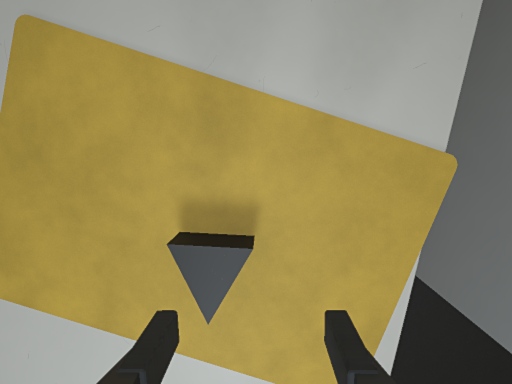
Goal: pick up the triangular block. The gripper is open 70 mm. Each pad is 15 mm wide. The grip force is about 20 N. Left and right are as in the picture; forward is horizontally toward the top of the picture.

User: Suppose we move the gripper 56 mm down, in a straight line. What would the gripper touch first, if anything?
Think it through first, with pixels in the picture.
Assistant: Path of the gripper's tip: [250, 326] to [254, 273]
Height above the table: 117 mm to 60 mm
Nothing is in the way.
Answer: Nothing
